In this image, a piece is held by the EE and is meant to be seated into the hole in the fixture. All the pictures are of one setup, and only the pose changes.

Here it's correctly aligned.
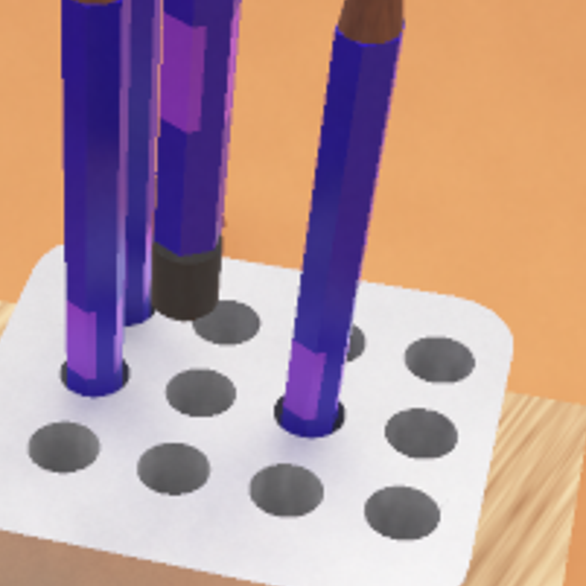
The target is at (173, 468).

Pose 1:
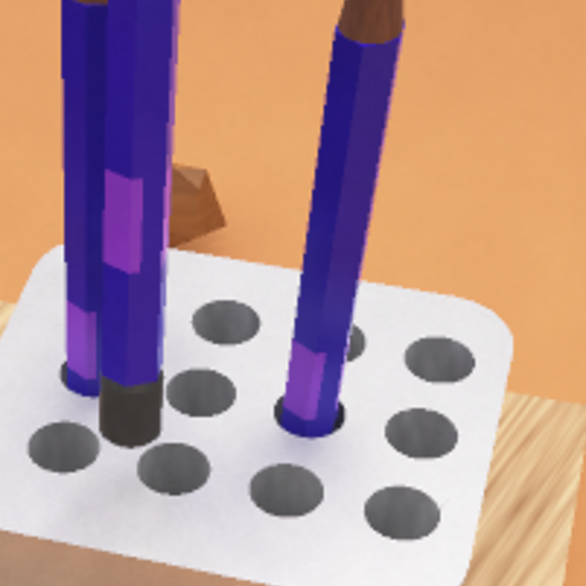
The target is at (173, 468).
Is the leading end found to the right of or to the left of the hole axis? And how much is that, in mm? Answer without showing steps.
7 mm left
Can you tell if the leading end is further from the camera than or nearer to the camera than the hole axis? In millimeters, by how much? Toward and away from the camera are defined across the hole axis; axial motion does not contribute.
0 mm
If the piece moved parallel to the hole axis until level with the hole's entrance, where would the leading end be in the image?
(129, 466)

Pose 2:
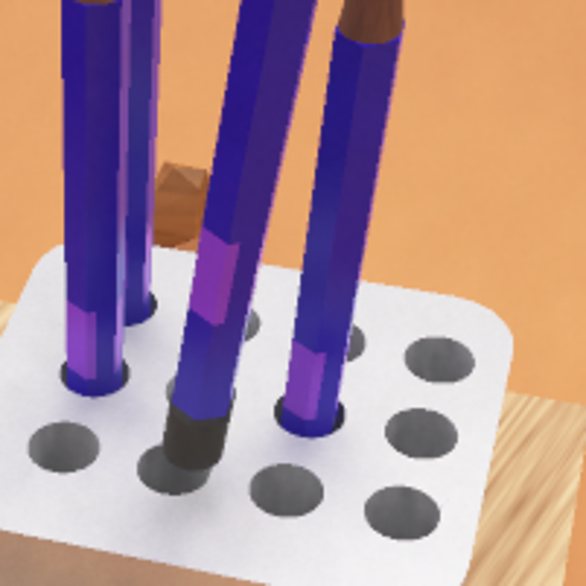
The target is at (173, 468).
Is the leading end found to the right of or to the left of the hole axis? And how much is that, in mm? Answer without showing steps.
3 mm right
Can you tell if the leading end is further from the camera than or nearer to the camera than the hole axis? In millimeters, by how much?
0 mm
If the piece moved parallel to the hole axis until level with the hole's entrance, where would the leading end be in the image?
(190, 471)

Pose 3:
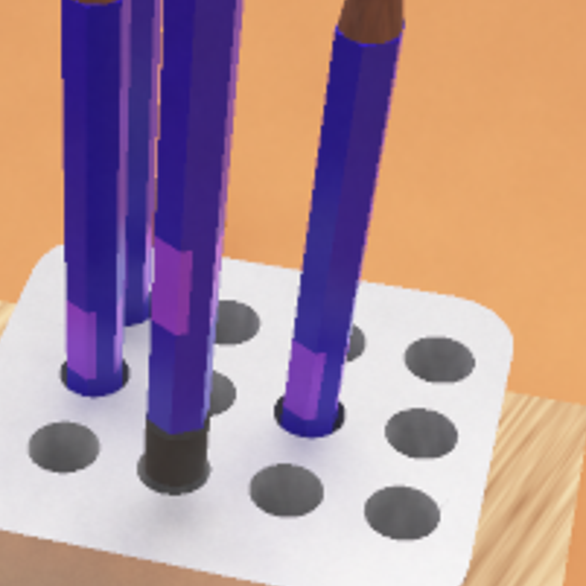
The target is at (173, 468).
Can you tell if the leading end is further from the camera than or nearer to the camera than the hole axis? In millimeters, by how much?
5 mm nearer
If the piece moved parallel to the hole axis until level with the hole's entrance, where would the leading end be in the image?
(173, 490)

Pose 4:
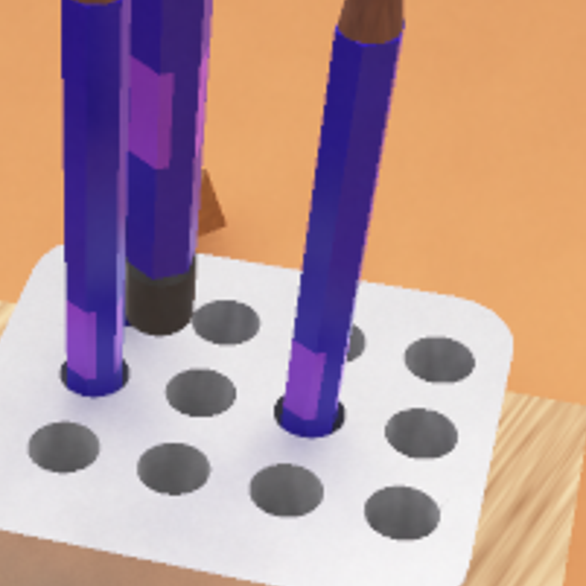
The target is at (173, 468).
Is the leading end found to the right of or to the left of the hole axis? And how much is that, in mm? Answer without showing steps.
3 mm left
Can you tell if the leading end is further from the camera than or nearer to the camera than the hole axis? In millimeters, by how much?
3 mm nearer
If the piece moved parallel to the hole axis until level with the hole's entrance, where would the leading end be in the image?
(151, 480)

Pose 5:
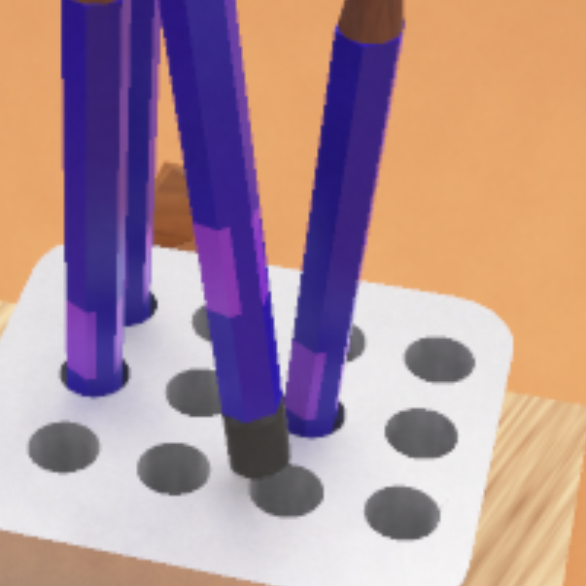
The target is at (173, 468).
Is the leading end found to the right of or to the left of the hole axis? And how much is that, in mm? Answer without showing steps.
13 mm right
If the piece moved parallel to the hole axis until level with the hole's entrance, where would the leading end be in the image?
(260, 469)
